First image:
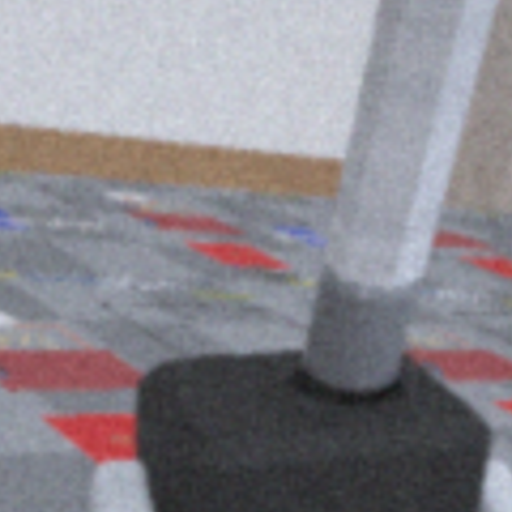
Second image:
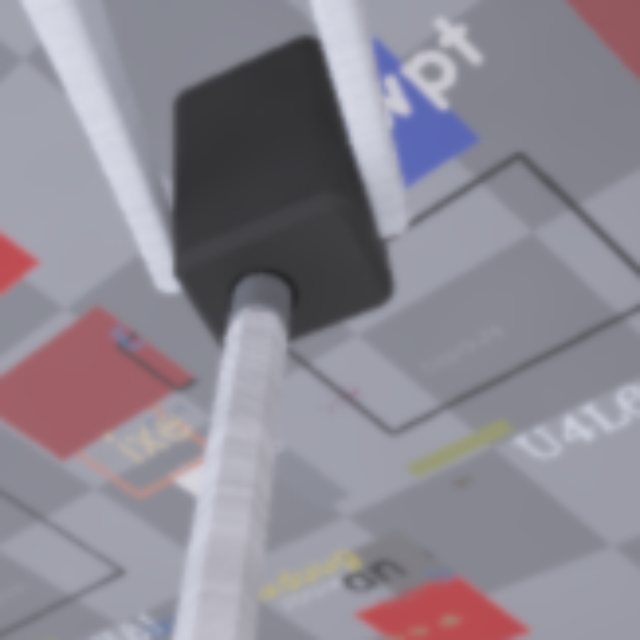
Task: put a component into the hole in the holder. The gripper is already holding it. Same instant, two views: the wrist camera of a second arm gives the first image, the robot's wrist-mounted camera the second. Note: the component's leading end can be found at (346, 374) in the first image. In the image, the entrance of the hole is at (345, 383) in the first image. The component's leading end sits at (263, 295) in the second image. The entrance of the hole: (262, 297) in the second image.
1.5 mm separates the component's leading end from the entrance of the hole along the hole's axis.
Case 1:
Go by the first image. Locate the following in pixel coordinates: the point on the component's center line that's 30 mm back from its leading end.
(428, 38)
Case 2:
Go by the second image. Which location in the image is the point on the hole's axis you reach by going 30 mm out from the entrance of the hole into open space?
(273, 436)
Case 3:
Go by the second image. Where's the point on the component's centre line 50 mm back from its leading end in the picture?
(232, 508)
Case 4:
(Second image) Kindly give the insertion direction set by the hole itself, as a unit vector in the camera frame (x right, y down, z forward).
[-0.01, -0.69, 0.72]
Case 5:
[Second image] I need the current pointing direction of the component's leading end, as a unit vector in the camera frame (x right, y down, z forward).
[0.12, -0.58, 0.81]
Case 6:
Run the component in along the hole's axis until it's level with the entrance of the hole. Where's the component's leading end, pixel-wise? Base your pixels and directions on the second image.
(262, 289)
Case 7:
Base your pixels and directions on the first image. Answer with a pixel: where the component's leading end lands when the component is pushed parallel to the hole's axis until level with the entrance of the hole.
(344, 389)
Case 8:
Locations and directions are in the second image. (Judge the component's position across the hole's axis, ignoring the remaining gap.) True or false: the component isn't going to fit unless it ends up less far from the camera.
False
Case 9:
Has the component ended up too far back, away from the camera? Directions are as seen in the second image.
No
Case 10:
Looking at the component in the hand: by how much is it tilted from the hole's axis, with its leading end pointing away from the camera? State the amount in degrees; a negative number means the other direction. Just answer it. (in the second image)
+8.6
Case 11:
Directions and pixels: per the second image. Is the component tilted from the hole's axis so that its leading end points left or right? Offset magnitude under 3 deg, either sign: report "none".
Right
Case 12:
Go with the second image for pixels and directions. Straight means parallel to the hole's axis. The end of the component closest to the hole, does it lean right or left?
It leans right.
